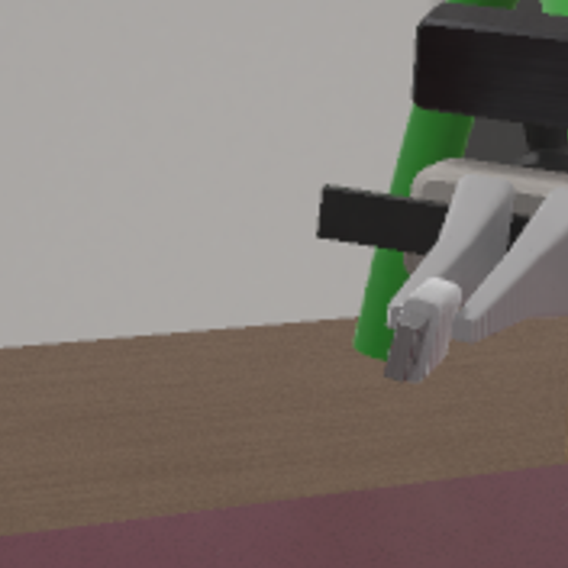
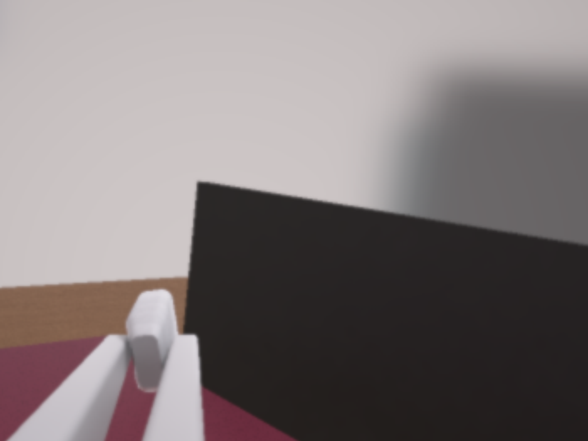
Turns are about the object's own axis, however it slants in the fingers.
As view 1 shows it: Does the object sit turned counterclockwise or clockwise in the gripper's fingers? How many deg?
clockwise, 8 degrees

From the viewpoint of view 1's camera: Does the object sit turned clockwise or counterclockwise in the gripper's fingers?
clockwise
